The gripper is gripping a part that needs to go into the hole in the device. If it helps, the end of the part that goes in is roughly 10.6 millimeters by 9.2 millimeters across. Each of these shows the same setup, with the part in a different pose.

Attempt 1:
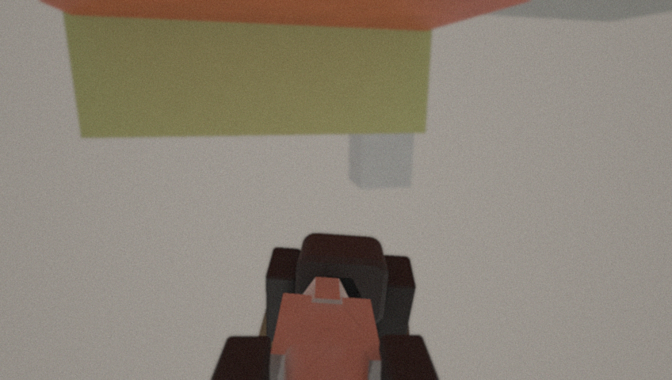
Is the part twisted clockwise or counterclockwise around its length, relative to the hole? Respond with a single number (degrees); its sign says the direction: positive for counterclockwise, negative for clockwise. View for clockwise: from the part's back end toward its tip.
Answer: -1
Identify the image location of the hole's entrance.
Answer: (338, 295)
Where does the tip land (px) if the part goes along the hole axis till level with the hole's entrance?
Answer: (325, 291)
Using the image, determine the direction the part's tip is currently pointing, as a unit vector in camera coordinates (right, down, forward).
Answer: [-0.03, -0.25, 0.97]

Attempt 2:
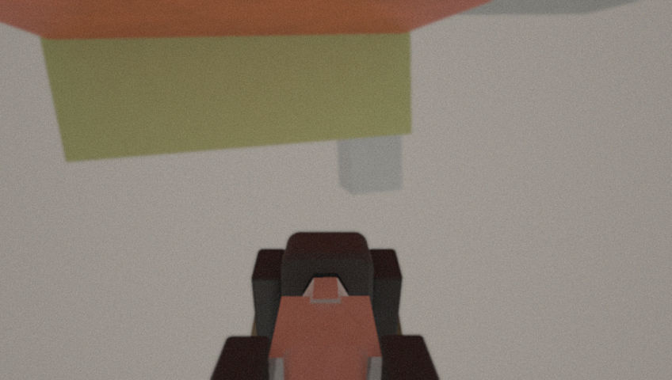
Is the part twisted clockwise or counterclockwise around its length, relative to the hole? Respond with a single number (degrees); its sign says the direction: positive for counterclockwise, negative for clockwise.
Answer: 0
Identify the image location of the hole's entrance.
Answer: (325, 291)
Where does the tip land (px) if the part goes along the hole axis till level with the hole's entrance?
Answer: (325, 291)
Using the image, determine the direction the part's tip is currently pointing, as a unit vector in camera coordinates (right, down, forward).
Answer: [-0.03, -0.25, 0.97]

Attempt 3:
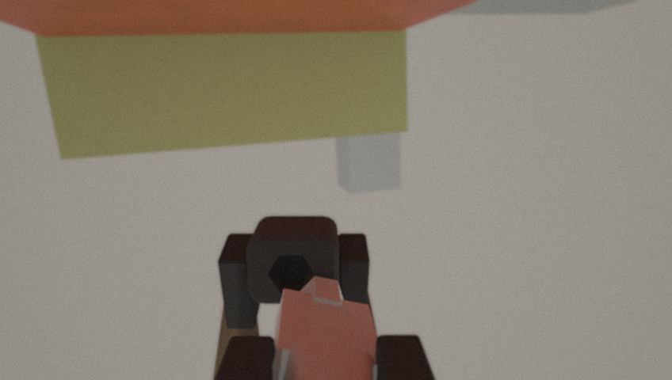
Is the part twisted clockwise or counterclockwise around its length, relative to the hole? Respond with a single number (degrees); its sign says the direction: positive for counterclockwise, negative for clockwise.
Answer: -14
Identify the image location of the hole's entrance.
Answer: (291, 274)
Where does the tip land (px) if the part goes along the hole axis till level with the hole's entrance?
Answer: (321, 289)
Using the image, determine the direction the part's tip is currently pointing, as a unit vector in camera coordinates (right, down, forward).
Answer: [-0.07, -0.25, 0.97]
